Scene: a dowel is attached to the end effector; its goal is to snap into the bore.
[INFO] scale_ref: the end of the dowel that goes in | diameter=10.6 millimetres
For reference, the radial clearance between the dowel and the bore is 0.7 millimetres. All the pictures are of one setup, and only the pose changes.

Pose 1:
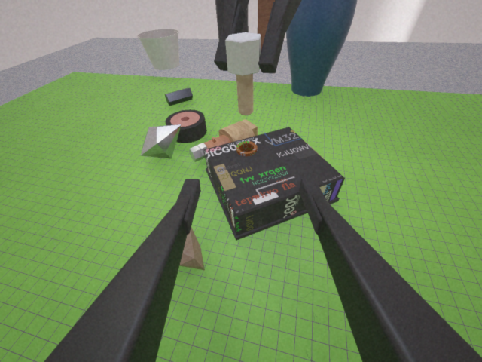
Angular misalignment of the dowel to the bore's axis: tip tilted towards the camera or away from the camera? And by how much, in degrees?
0°
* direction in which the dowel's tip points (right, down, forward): [0.05, 0.71, 0.71]

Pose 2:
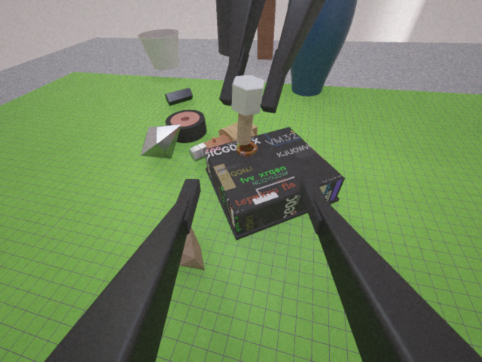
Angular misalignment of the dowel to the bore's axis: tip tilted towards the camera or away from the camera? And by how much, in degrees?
away, 3°
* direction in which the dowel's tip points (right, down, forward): [-0.07, 0.66, 0.74]

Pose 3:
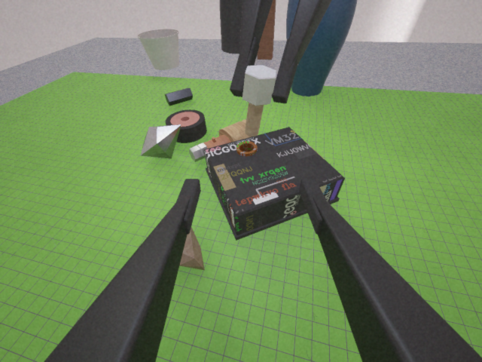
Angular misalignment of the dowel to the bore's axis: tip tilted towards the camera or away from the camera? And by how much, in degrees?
away, 3°
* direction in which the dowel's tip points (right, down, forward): [-0.10, 0.66, 0.74]

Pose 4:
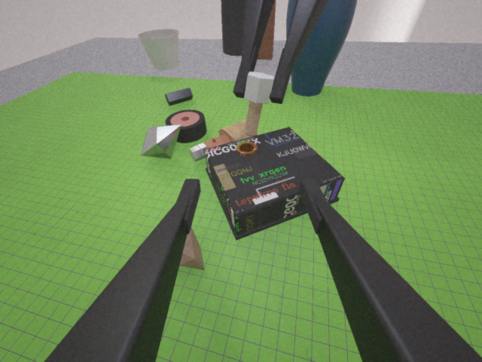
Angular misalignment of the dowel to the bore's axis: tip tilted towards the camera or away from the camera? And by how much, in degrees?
towards, 10°
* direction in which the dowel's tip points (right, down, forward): [-0.15, 0.80, 0.58]

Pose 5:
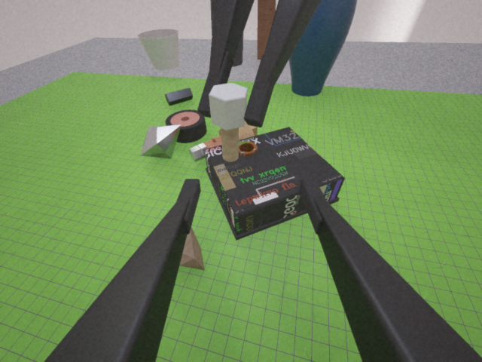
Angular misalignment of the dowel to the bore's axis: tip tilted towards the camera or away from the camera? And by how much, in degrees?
away, 2°
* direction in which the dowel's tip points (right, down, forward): [-0.01, 0.69, 0.73]

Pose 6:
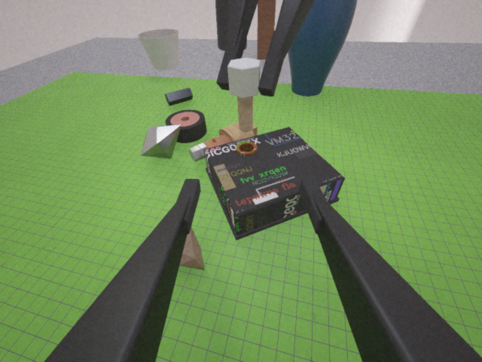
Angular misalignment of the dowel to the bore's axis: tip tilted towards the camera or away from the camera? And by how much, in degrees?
0°
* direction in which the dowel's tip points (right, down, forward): [0.04, 0.70, 0.71]

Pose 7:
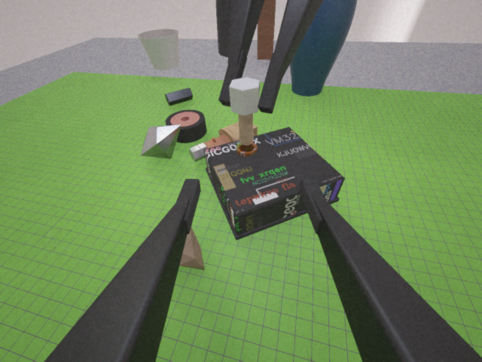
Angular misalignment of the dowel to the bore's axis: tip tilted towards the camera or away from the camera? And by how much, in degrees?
0°
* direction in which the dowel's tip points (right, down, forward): [0.04, 0.70, 0.71]

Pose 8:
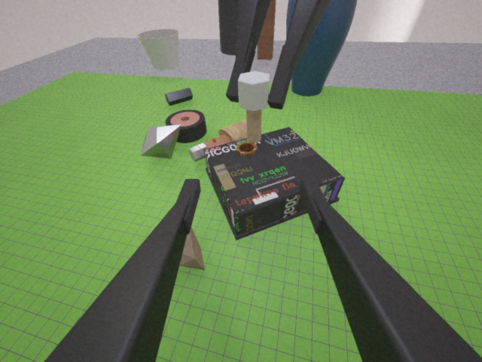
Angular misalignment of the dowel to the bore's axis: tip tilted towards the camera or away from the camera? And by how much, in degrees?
0°
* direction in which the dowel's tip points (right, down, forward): [0.04, 0.70, 0.71]
